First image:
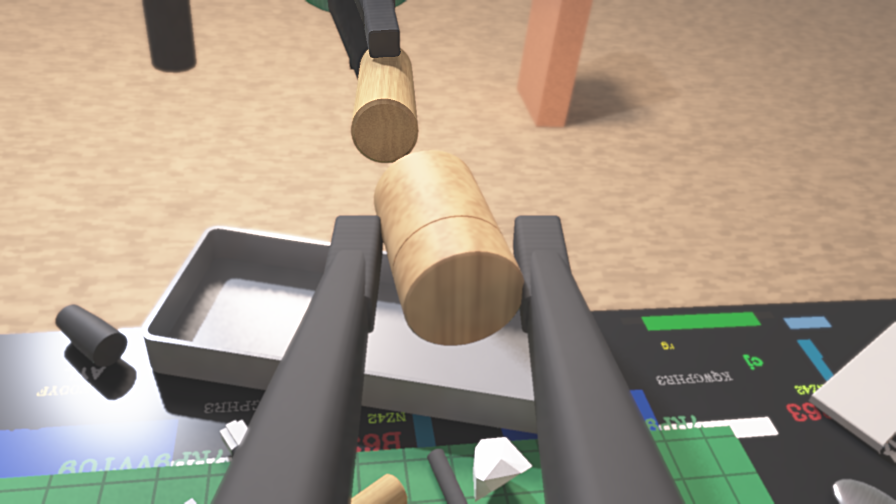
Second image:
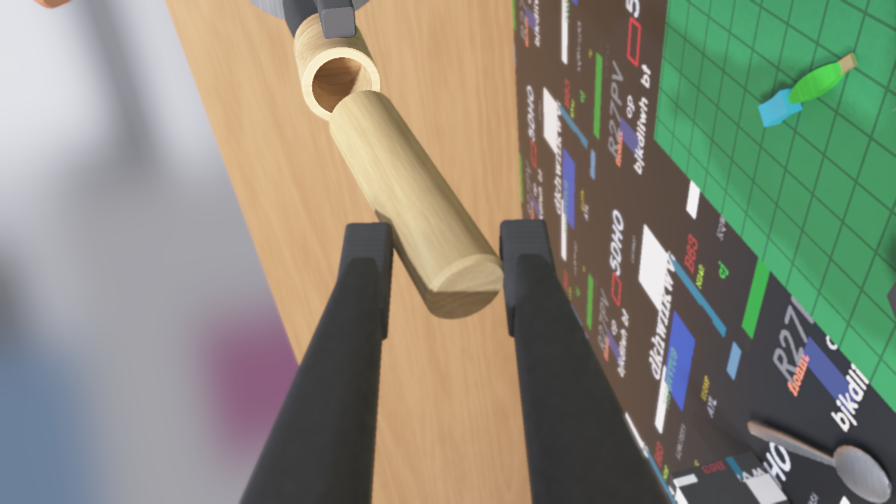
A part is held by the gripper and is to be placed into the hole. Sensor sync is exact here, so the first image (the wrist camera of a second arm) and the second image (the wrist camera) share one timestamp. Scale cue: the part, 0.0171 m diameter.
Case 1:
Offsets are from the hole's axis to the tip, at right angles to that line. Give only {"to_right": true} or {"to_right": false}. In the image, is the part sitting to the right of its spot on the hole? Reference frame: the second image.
{"to_right": true}
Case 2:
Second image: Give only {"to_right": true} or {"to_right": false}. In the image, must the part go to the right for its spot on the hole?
{"to_right": false}
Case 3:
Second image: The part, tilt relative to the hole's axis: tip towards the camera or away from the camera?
towards
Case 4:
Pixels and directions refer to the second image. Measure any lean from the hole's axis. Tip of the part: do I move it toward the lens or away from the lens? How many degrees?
Away from the lens, 11.2°
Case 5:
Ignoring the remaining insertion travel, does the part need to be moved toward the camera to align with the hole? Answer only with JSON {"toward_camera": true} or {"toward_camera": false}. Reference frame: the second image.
{"toward_camera": false}
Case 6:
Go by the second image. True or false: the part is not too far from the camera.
True
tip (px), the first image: [384, 133]
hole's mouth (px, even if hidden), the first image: [424, 194]
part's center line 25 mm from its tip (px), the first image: [385, 103]
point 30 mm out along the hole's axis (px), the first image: [399, 128]
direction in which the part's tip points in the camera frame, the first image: [0.07, 0.48, -0.87]
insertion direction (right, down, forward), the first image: [0.23, 0.61, -0.76]
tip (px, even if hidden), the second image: [361, 118]
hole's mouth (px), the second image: [342, 86]
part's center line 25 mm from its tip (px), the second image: [397, 176]
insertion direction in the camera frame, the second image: [-0.24, -0.56, 0.79]
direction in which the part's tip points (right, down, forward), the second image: [-0.41, -0.65, 0.65]
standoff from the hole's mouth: 31.0 mm
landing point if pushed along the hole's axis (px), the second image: [345, 73]
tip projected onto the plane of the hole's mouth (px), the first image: [408, 202]
